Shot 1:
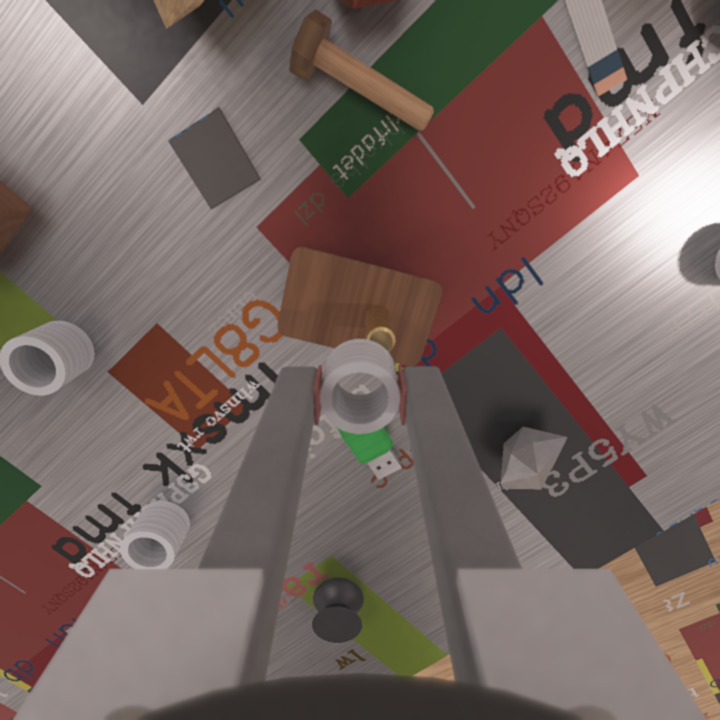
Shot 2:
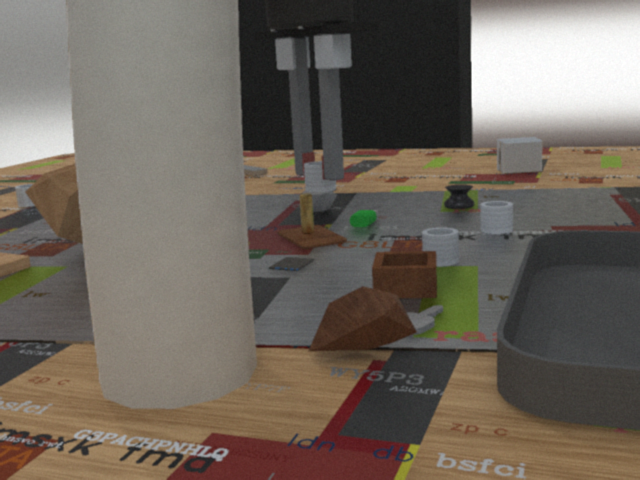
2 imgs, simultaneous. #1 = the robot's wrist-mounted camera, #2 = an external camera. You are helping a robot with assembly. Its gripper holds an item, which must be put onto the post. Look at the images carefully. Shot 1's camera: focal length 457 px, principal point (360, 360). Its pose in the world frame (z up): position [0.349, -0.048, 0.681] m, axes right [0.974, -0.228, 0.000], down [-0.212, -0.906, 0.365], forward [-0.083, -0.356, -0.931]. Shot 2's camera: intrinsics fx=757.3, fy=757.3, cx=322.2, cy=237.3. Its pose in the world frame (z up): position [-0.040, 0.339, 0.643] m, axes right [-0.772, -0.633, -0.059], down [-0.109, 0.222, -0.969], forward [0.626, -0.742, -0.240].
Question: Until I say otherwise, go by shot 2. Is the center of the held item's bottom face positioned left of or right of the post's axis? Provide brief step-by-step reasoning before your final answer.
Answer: Leading end at (320, 189), post at (305, 194)
Gap along the axis ≈ 2.7 mm
Pushed straight on, it lands at (321, 193)
Its miss has a component of 15.6 px right
Scale that way ≈ 1.28 px/mm
Offset = 15.6 / 1.28 = 12.2 mm
Answer: Right
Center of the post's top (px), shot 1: (380, 341)
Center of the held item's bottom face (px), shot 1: (360, 371)
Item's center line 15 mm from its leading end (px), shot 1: (360, 390)
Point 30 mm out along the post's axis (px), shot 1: (385, 377)
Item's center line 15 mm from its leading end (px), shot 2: (319, 170)
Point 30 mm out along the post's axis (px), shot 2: (303, 155)
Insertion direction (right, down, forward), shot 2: [0.06, 0.97, 0.24]
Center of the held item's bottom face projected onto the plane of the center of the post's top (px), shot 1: (359, 368)
